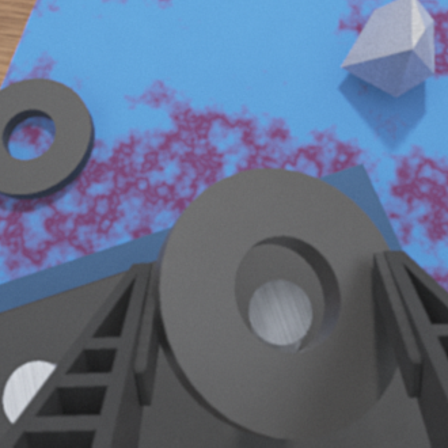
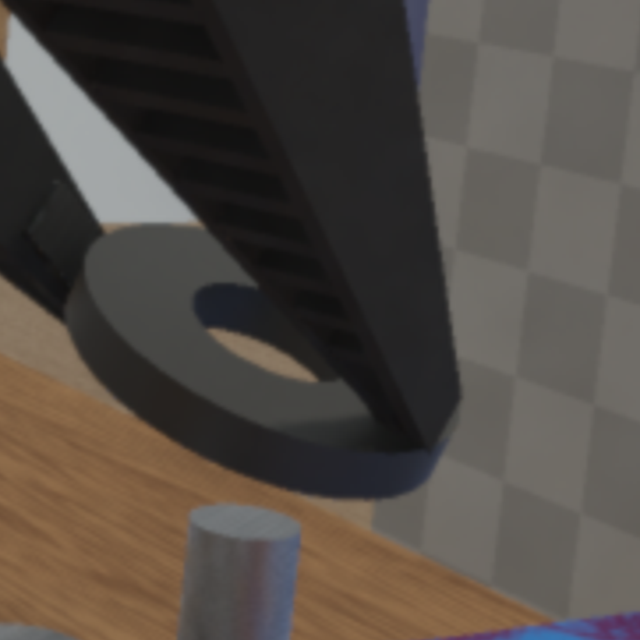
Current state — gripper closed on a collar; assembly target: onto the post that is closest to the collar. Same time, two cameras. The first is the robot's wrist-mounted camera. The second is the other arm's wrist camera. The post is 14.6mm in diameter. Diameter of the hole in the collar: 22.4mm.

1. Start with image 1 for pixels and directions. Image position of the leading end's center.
(274, 298)
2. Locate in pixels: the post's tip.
(280, 311)
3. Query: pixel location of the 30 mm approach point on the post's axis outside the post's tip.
(283, 289)
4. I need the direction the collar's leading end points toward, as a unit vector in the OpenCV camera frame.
[-0.27, 0.41, 0.87]
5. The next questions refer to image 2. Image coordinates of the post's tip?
(245, 521)
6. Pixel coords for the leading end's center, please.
(251, 378)
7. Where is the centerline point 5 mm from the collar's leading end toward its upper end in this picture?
(266, 346)
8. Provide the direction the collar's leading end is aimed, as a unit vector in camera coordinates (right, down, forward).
[-0.34, 0.87, 0.36]
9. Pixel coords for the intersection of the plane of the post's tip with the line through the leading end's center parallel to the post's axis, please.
(237, 518)
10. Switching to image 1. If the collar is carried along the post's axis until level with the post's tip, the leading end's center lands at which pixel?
(273, 311)
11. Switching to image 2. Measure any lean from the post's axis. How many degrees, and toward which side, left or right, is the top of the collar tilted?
17 degrees, right
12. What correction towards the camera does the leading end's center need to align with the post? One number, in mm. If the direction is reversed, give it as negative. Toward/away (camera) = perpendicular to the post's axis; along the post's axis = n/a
1.1
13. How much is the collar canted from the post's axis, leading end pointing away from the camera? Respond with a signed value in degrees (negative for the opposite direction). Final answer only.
14
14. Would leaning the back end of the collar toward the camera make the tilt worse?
Yes
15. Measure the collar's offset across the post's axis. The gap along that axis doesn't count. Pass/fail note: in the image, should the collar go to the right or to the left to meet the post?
To the right
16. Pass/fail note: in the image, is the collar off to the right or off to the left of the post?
Off to the left
